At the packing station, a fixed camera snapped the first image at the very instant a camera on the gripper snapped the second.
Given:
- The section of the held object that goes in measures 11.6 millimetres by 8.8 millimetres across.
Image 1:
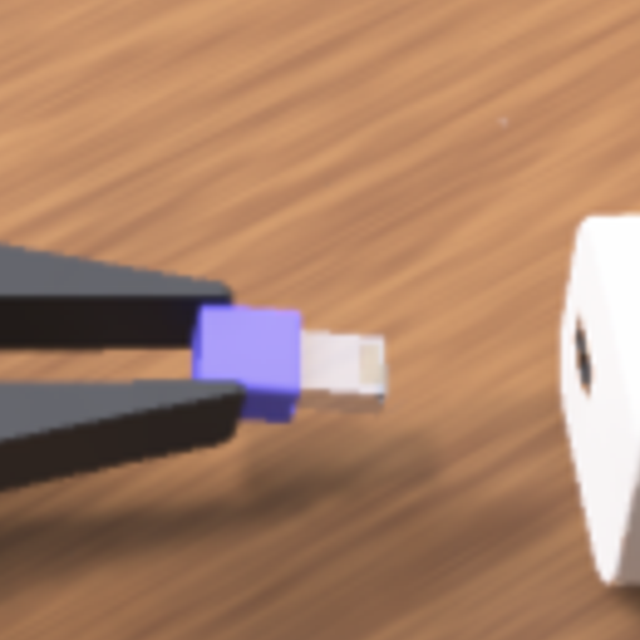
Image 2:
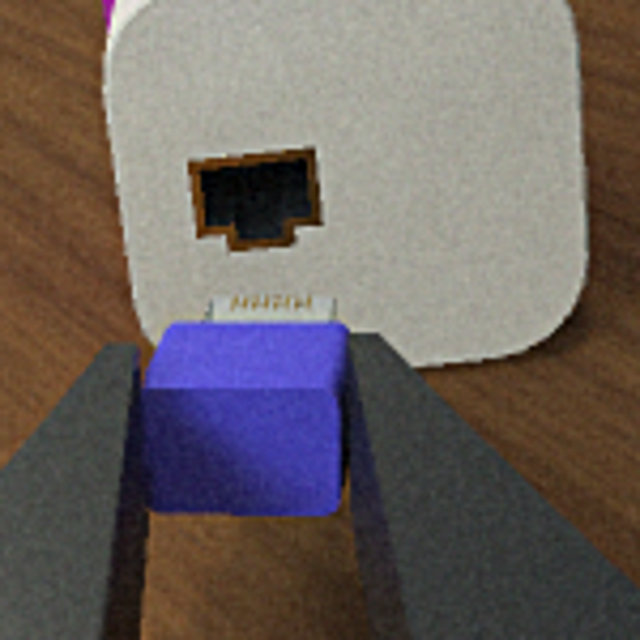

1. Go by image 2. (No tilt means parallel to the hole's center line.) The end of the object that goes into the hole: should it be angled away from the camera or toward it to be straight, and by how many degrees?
Toward the camera, 8°
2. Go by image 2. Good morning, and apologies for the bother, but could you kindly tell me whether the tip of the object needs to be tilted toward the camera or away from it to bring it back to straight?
Toward
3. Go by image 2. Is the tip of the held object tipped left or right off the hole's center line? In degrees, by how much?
right, 6°
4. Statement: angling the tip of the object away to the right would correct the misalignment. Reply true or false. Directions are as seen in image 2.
false
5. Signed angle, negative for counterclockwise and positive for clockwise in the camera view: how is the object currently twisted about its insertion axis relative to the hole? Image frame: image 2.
4°
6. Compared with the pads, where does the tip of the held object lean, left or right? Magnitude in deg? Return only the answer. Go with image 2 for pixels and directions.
right, 7°
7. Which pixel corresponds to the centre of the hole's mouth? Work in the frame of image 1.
(583, 355)
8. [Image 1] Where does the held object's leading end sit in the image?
(381, 376)
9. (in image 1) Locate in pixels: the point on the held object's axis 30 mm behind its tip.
(209, 361)
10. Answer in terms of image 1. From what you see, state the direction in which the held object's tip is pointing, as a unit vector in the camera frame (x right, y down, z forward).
[0.98, 0.08, 0.20]
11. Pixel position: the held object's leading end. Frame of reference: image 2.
(274, 329)
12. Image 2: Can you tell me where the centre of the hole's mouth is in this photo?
(255, 192)
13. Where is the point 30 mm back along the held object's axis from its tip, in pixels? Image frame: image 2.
(242, 442)
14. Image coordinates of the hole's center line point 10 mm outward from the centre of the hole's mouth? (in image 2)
(257, 226)
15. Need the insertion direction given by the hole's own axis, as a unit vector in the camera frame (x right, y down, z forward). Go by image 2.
[0.01, -0.42, 0.91]
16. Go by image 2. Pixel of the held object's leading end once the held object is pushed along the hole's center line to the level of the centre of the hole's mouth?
(264, 193)
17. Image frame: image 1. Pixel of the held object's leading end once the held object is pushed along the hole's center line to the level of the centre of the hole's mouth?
(584, 360)
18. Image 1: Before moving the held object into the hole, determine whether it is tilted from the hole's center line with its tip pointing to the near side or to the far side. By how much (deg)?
far side, 3°
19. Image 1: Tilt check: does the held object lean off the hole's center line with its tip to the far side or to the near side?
far side
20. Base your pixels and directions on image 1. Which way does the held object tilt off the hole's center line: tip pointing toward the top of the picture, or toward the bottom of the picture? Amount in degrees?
down, 10°
